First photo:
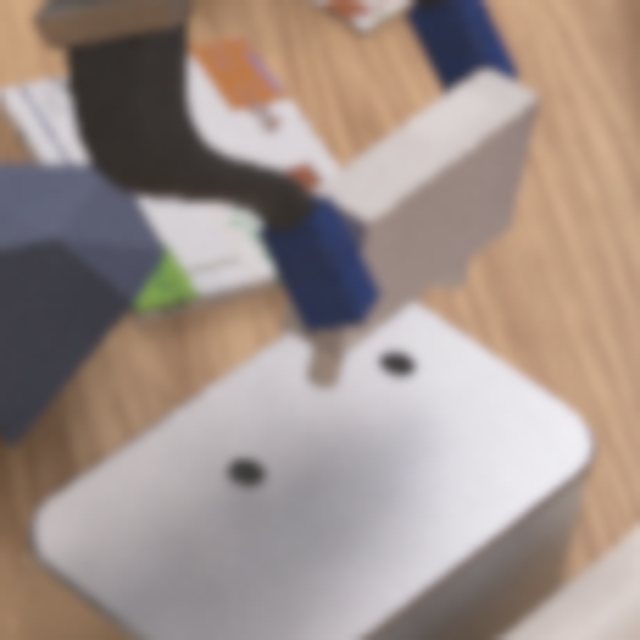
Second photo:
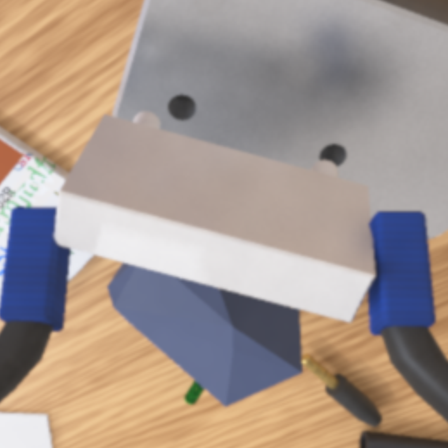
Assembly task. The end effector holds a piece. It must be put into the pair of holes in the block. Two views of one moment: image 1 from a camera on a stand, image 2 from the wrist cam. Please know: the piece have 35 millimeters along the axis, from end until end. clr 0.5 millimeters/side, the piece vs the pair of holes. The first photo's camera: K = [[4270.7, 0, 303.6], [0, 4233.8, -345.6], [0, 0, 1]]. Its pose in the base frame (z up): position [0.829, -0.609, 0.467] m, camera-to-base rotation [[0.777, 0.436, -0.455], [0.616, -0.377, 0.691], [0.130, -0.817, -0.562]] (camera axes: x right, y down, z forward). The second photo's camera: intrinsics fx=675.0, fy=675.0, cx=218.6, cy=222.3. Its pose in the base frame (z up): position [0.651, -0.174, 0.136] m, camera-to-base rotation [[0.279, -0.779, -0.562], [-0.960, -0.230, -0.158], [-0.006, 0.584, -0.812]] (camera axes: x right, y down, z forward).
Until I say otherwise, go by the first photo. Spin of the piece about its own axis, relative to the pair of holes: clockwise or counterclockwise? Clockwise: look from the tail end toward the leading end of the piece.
Counterclockwise

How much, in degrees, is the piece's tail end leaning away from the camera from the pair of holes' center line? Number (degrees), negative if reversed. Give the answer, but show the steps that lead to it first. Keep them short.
Leading end at (386, 330)
30 mm back along its center line: (422, 169)
If it were straight, that would be at (415, 184)
The difference has a component of 16.7 px farther from the camera
At about 4.42 px/mm, that's 16.7 / 4.42 = 3.8 mm
Its tail end leans asin(3.8 / 30) = 7° that way, so its leading end points closer to the camera
Final answer: 7

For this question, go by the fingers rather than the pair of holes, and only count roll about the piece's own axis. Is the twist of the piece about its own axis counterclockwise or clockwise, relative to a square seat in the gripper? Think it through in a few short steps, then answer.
Across its leading end, its midline runs from (373, 323) to (400, 338)
Square in the fingers, that would run from (371, 325) to (401, 336)
So it's rolled about 12° clockwise
Final answer: Clockwise

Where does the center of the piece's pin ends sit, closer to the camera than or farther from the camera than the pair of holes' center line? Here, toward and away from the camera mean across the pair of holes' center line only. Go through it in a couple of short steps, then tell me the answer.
The first photo: leading end at (386, 330), pair of holes at (323, 417)
The second photo: leading end at (236, 146), pair of holes at (259, 132)
Let g be the gap along the axis, d the offset away from the first photo's camera, and s the offset to the right in the first photo
s ≈ 7.0 mm
In the first photo it looks 14.5 mm out along the axis: 0.72 g + 0.7 d - 0.01 s = 14.5
In the second photo it looks -4.6 mm across the axis (right is positive): -0.99 d - 0.13 s = -4.6
Solving: g = 16.6 mm, d = 3.7 mm
Final answer: Farther
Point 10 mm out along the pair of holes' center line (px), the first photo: (332, 370)
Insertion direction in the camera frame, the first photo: [-0.13, 0.82, 0.56]
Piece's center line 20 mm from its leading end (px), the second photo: (223, 204)
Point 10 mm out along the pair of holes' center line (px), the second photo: (261, 155)
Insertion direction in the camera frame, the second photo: [0.01, -0.58, 0.81]
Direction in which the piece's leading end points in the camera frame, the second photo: [0.13, -0.59, 0.80]
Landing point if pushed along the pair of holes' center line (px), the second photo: (235, 107)
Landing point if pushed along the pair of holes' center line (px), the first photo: (371, 409)
